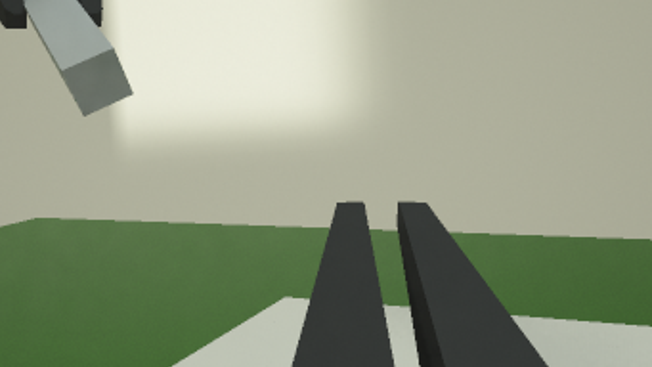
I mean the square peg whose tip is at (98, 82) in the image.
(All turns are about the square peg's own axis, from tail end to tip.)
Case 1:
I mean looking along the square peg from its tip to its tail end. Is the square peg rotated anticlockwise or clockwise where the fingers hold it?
anticlockwise
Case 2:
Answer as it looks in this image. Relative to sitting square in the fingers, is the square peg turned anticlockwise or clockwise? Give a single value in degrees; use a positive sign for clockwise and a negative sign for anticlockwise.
-24
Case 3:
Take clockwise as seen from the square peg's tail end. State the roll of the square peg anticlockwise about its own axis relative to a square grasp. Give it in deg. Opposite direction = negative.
-24
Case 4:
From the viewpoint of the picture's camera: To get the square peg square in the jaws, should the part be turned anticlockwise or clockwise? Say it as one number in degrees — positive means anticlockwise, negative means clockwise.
-24
